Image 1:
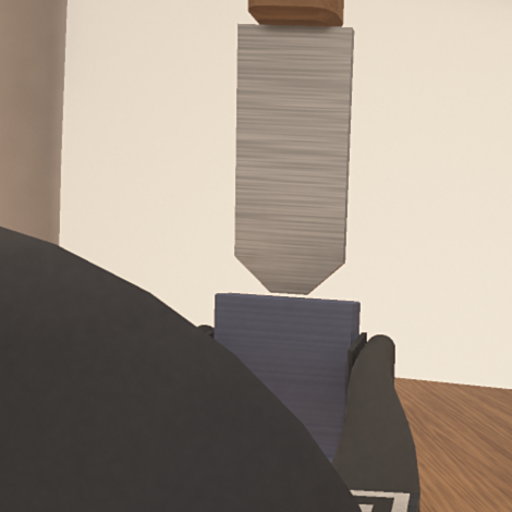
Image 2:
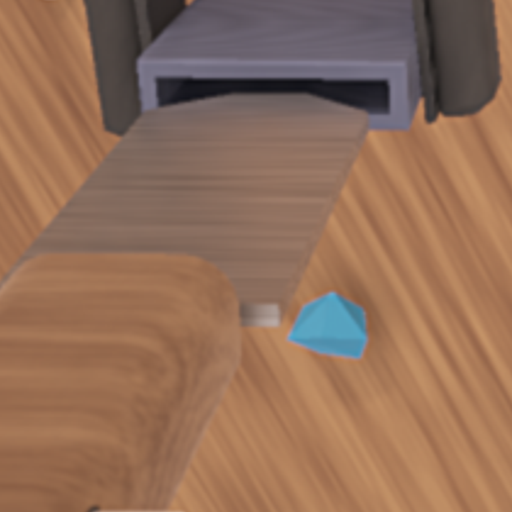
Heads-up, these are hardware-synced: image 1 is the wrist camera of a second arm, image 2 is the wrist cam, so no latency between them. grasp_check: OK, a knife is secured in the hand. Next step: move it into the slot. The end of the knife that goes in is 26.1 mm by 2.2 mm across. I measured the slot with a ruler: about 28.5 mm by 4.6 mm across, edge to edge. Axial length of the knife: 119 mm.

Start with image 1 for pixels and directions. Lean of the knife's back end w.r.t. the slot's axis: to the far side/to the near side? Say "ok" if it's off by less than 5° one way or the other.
ok
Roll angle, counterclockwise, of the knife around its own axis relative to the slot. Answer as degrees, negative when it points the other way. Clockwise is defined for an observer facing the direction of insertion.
0.0
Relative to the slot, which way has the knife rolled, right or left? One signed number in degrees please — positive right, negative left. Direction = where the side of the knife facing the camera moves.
0.0
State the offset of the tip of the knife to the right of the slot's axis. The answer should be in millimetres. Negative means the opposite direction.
0.0
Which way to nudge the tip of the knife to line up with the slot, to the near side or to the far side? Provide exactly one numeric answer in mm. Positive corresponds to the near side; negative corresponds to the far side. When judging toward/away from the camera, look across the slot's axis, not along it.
0.0
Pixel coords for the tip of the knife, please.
(288, 293)
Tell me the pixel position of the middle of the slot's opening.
(288, 297)
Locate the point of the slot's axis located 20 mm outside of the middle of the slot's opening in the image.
(291, 210)
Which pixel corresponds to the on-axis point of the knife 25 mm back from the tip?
(291, 184)
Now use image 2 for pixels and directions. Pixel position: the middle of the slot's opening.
(273, 96)
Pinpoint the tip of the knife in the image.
(271, 98)
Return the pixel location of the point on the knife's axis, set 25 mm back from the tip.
(222, 173)
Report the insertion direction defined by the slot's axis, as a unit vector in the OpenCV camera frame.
[0.01, -0.32, 0.95]
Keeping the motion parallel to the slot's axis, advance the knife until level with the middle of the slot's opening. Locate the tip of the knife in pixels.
(273, 96)
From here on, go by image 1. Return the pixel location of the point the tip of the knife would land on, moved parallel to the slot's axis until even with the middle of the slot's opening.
(288, 297)
